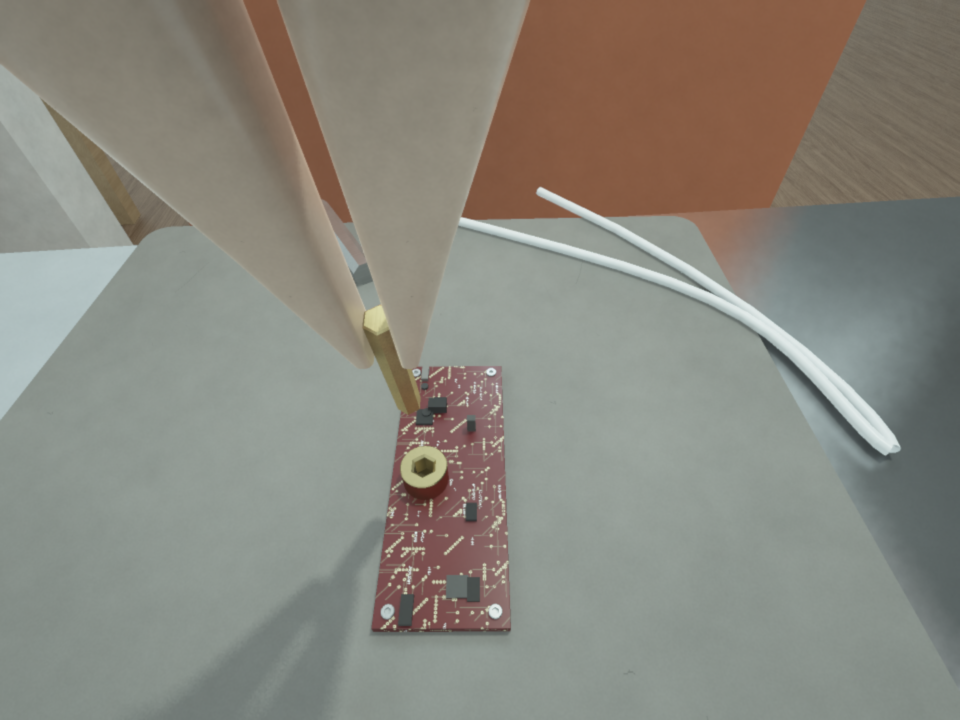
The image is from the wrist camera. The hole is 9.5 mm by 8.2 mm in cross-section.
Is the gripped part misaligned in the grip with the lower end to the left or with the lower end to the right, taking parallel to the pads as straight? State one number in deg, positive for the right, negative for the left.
0
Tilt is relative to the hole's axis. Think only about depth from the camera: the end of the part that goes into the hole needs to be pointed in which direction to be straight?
Toward the camera
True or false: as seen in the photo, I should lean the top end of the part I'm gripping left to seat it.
False
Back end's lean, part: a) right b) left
b
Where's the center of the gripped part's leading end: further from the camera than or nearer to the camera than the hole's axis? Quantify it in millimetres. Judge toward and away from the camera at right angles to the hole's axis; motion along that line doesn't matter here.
Nearer, 3.0 mm
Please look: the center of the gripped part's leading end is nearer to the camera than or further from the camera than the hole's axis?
Nearer
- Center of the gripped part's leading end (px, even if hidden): [409, 403]
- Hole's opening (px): [423, 465]
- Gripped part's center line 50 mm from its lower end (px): [384, 335]
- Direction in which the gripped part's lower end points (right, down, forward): [0.00, 0.43, 0.90]
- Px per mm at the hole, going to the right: 2.4
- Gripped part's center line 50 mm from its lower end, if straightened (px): [387, 293]
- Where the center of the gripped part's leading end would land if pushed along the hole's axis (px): [423, 471]
